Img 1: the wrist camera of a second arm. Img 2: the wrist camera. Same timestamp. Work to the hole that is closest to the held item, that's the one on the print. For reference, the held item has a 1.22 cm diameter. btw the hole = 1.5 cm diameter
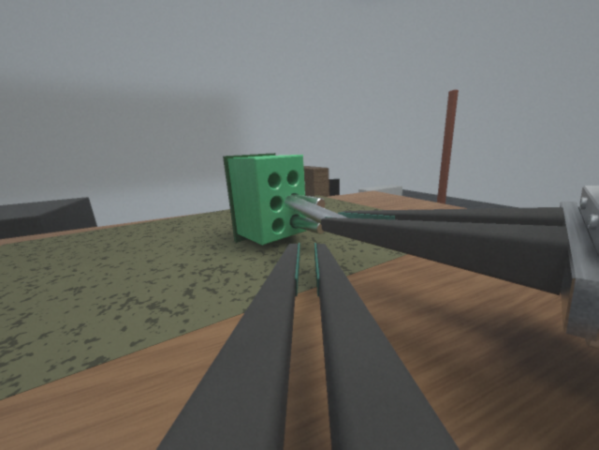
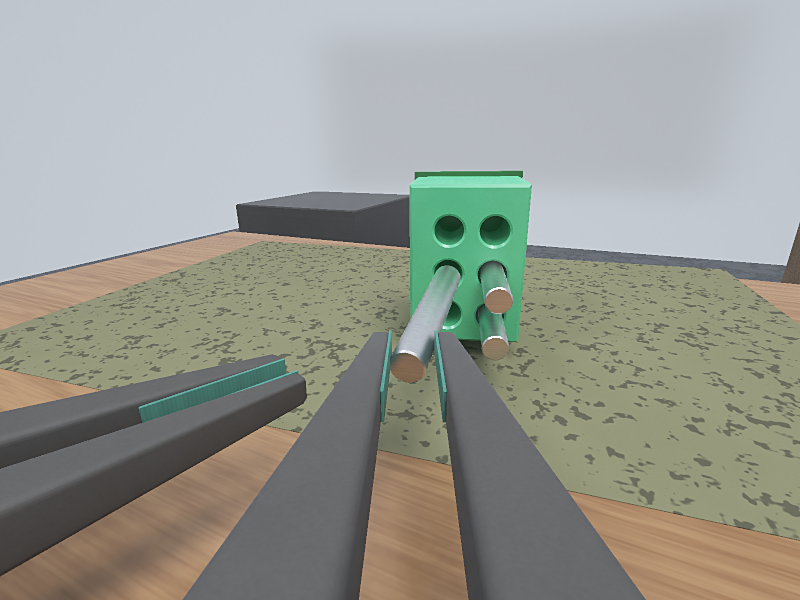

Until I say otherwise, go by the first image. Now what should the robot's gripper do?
Swing the held item's back end 8° toward the top of the picture and 6° away from the viewer, pivoting on its tip. Move the held item 4.7 mm toward the bottom of the picture and 1.3 mm away from the viewer. Then push it straight in.
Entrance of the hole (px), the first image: x=276, y=204
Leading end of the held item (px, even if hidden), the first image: x=290, y=201
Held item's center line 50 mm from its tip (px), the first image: x=323, y=216
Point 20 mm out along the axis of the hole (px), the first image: x=289, y=206
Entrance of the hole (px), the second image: x=448, y=274
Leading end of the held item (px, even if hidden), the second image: x=447, y=277
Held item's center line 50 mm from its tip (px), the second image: x=424, y=328
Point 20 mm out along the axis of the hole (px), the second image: x=446, y=286
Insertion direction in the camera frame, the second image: [0.13, -0.34, 0.93]
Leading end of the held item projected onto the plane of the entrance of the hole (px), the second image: x=448, y=265
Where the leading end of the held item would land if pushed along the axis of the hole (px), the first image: x=276, y=199

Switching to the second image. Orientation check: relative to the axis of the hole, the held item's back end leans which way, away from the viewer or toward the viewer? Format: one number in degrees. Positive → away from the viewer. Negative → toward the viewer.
6

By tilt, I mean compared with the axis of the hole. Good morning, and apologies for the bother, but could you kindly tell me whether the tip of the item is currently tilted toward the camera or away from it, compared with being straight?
Toward
